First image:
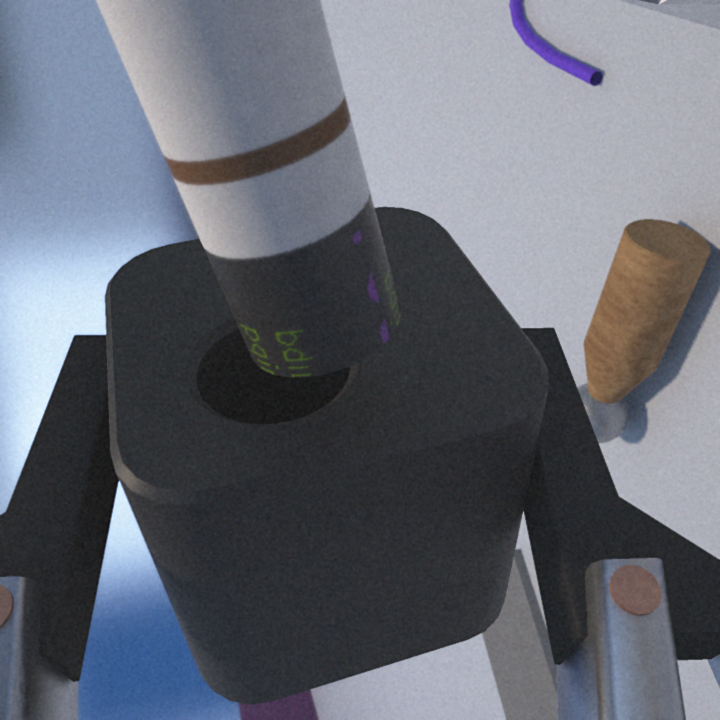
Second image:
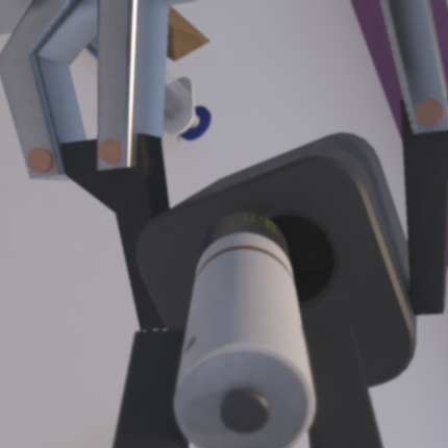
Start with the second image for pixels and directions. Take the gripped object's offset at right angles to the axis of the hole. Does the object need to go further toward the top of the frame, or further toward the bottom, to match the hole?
Further toward the bottom

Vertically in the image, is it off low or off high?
High

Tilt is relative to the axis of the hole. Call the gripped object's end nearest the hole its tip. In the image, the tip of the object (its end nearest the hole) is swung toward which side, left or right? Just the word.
left

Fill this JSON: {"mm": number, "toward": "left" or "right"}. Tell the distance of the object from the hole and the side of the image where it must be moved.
{"mm": 6.1, "toward": "right"}

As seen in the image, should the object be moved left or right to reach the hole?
Right

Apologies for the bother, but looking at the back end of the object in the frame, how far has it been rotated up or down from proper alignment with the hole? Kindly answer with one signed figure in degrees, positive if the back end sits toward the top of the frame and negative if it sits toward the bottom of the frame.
-3.6°

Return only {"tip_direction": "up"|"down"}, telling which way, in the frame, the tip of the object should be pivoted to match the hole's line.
{"tip_direction": "down"}

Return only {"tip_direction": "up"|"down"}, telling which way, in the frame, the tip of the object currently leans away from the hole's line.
{"tip_direction": "up"}
